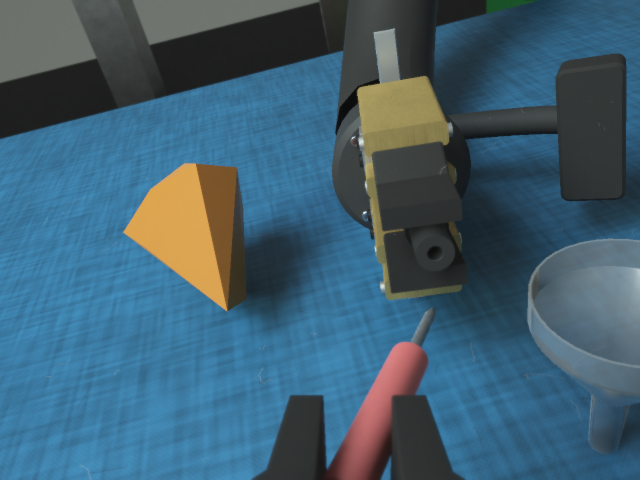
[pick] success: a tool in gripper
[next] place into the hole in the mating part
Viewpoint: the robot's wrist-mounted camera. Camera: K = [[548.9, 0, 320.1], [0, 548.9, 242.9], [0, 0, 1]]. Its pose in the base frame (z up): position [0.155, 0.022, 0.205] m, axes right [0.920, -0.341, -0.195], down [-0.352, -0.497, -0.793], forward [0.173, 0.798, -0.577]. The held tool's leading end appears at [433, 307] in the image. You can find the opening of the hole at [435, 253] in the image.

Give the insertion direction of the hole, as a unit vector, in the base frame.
[0.34, 0.91, -0.24]
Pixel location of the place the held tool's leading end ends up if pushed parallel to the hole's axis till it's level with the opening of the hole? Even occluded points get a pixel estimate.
[433, 306]
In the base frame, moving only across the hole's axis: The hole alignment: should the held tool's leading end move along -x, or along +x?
+x
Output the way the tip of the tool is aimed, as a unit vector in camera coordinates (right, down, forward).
[0.39, -0.36, 0.85]
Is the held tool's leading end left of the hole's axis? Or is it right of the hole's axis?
left
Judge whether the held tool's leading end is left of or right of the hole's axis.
left
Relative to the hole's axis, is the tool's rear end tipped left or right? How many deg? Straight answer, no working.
19° left
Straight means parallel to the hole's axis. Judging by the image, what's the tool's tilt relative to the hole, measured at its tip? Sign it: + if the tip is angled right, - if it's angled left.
19°
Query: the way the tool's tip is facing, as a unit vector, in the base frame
[0.64, 0.72, -0.28]
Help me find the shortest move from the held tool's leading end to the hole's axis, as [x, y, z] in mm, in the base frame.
[3.8, 2.9, 16.6]
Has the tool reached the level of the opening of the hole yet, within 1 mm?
yes
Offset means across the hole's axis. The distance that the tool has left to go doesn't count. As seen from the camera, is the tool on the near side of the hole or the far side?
far
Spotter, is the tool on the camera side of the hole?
No
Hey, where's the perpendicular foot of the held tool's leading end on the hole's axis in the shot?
[435, 254]
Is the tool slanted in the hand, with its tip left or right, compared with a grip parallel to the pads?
right
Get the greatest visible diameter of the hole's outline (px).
15
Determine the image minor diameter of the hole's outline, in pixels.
14
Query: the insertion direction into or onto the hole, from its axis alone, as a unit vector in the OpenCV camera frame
[0.05, -0.38, 0.92]
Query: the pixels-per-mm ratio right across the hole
3.6
